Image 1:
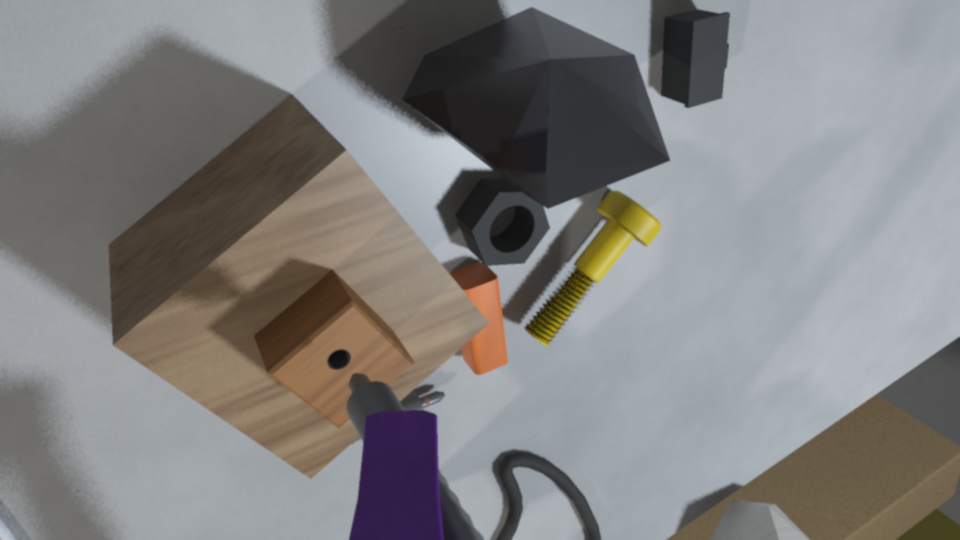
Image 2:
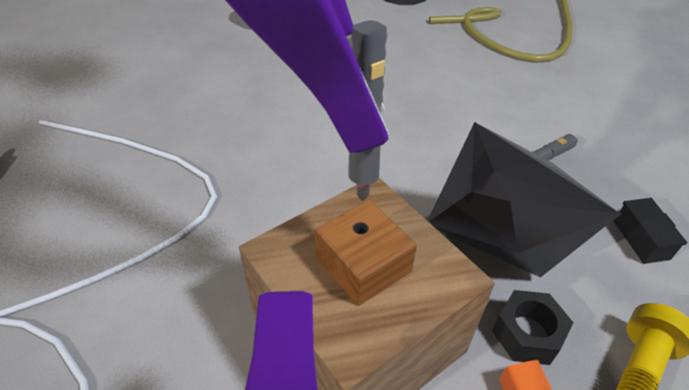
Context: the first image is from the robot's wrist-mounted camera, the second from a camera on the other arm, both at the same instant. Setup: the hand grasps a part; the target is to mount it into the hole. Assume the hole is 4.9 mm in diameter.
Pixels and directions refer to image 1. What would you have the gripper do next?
Tilt the part's back end 4 degrees away from the camera, pivoting on its tip. Shift the part 1 mm left and 3 mm away from the camera. Then push it straight in.
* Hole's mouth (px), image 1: [339, 359]
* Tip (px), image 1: [355, 376]
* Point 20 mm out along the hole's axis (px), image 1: [368, 414]
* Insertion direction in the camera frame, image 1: [-0.44, -0.44, 0.78]
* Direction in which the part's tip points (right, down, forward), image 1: [-0.44, -0.37, 0.82]
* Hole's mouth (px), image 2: [360, 228]
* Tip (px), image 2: [362, 199]
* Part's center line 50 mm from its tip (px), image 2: [368, 53]
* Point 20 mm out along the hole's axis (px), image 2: [363, 185]
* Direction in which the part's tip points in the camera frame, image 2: [-0.01, 0.74, 0.68]
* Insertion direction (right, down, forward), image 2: [-0.01, 0.69, 0.73]
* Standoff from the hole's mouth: 11 mm
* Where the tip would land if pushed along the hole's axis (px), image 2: [361, 221]
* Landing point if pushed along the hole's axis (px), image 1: [340, 348]
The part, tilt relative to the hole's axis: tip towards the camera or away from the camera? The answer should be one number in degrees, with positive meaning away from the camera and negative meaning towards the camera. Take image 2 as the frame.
-4
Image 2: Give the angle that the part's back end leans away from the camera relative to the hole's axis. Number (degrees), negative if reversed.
4
